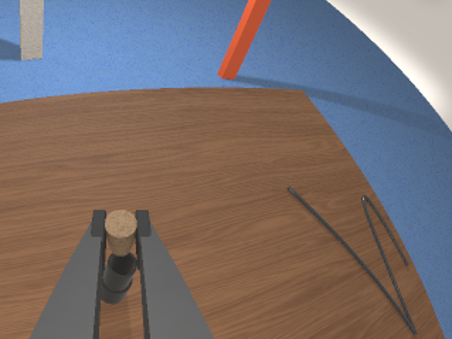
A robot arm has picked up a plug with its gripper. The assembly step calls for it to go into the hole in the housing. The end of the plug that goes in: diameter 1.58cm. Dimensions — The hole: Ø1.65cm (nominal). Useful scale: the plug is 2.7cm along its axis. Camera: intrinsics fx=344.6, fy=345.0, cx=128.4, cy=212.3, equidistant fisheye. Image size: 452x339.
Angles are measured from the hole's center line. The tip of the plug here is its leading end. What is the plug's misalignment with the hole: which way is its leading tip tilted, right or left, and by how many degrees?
Right, 9 degrees
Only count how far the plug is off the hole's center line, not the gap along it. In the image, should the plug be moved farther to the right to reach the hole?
Yes
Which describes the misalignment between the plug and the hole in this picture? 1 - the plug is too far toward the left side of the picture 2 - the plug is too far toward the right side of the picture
1
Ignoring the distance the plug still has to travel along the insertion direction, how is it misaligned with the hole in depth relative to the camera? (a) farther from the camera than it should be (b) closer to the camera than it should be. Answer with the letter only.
b
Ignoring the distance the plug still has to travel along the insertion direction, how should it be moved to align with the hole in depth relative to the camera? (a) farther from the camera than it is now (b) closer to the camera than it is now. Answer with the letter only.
a
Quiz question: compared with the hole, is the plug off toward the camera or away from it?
Toward it
